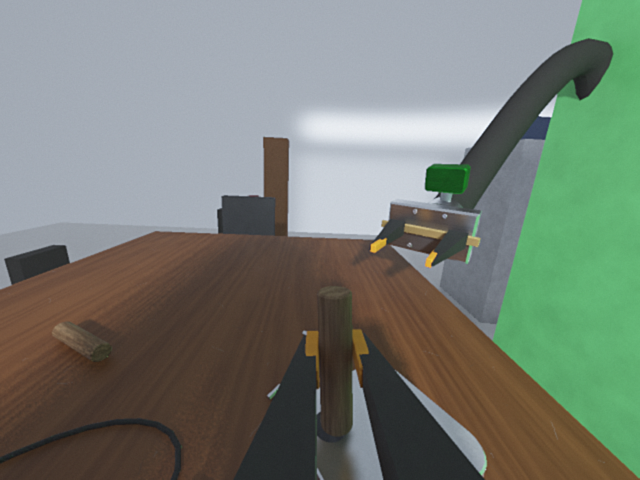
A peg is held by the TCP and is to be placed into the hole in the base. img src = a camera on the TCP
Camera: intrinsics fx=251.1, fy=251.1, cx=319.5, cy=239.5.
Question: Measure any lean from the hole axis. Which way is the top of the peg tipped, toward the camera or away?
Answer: away
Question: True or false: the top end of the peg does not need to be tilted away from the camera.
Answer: True
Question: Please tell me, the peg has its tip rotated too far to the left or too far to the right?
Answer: Too far to the right.
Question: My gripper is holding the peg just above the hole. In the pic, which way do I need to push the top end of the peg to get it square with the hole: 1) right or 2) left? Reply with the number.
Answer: 1
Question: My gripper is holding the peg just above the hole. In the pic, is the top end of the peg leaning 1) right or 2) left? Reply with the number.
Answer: 2
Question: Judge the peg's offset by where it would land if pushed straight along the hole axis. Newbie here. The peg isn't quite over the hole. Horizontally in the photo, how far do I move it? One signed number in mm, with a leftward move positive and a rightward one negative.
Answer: +3 mm
